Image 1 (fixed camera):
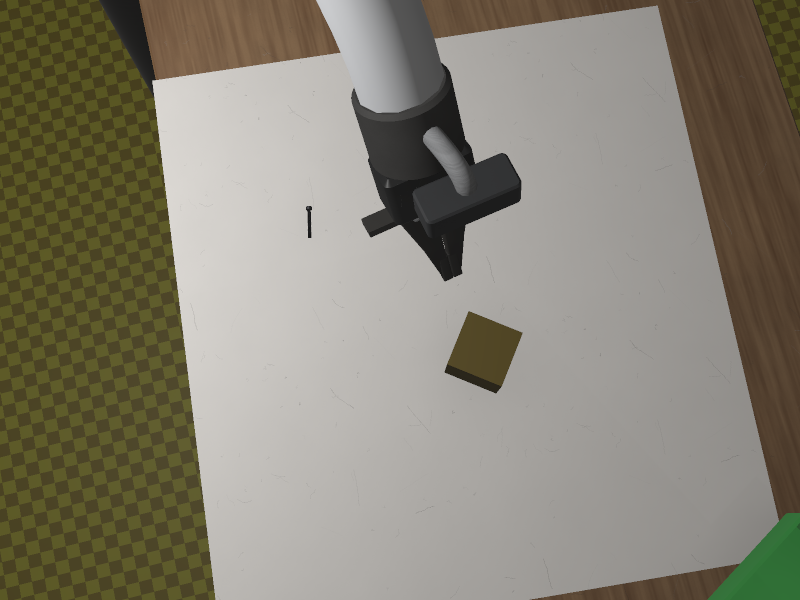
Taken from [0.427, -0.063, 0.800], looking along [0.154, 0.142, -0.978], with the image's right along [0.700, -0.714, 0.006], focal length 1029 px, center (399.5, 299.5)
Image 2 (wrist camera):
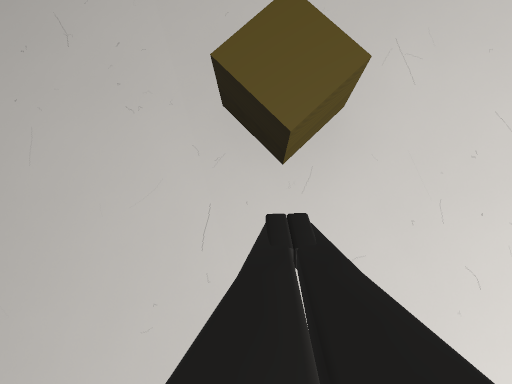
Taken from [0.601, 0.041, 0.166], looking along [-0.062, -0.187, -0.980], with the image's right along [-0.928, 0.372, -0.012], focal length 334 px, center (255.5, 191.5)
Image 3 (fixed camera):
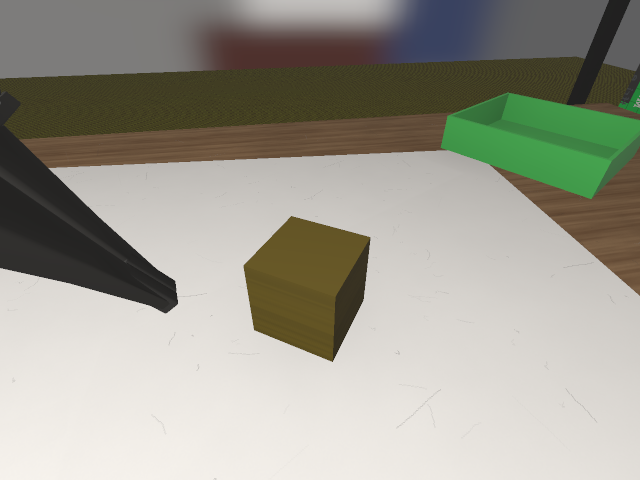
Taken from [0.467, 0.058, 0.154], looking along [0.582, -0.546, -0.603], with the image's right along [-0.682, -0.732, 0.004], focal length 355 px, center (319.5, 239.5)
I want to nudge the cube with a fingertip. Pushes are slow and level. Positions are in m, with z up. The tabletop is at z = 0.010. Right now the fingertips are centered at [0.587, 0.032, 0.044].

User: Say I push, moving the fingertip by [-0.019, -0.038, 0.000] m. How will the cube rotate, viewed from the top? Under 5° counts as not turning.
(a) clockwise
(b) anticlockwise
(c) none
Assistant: c
